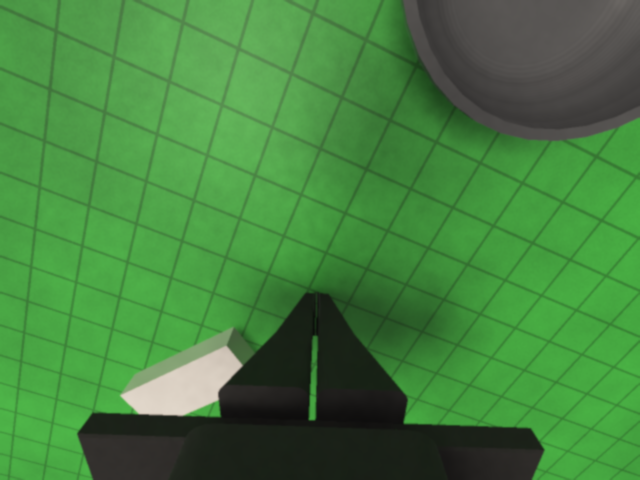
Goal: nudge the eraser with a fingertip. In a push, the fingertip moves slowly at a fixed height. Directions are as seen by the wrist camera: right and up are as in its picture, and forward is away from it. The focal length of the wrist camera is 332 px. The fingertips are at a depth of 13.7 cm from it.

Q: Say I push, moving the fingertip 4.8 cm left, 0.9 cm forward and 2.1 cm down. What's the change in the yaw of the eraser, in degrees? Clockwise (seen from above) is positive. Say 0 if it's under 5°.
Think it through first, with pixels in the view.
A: The push goes from (316, 301) to (207, 344).
In the view, it goes mostly left.
The center of mass is at (193, 378).
The push's line passes above the center of mass.
Pushing left, above the center of mass, turns it counterclockwise.
Answer: -14
